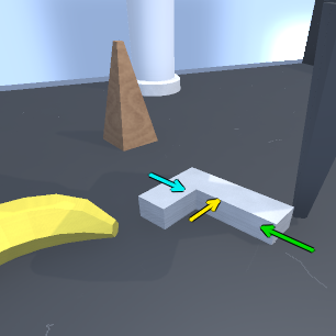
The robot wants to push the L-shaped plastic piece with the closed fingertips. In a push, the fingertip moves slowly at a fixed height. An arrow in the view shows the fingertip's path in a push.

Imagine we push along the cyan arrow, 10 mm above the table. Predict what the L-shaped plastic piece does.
It slides along with almost no turn.
